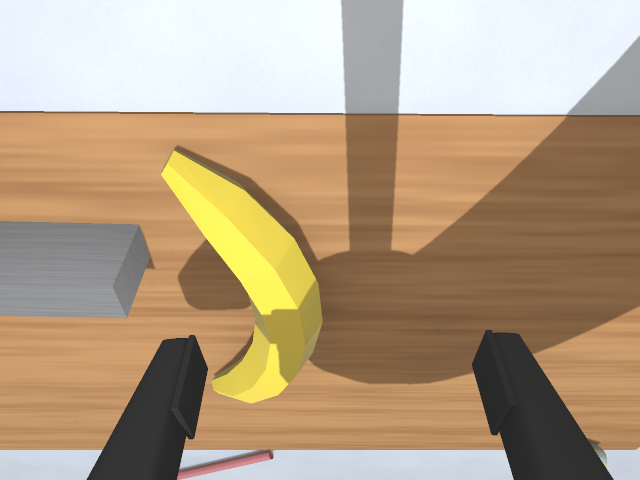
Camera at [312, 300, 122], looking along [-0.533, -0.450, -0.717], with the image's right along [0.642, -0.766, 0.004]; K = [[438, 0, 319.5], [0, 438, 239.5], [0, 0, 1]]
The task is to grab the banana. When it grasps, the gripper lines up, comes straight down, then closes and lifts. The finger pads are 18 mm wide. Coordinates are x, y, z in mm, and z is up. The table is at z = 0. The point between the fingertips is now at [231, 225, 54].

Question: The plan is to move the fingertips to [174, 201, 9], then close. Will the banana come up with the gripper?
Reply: Yes
